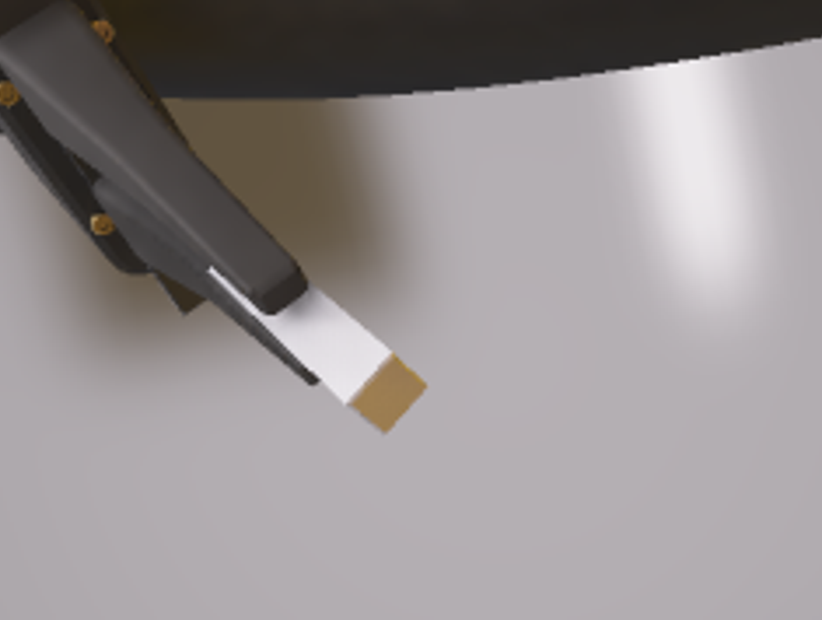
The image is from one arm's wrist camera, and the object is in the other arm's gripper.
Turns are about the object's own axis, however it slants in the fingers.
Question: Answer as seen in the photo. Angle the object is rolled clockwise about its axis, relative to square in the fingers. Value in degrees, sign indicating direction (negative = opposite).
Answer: -14
